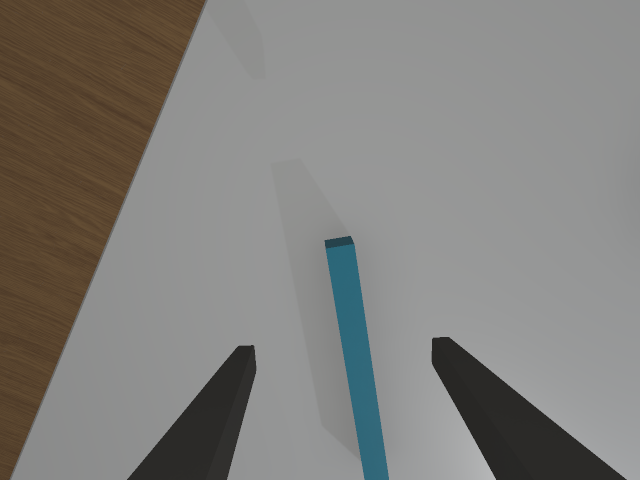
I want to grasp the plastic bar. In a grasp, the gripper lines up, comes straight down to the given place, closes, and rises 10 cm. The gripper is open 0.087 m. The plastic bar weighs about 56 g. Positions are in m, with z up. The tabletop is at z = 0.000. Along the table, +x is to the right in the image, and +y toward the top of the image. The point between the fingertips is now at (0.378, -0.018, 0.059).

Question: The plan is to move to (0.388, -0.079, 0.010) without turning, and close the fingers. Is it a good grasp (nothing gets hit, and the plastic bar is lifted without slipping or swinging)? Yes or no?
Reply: Yes
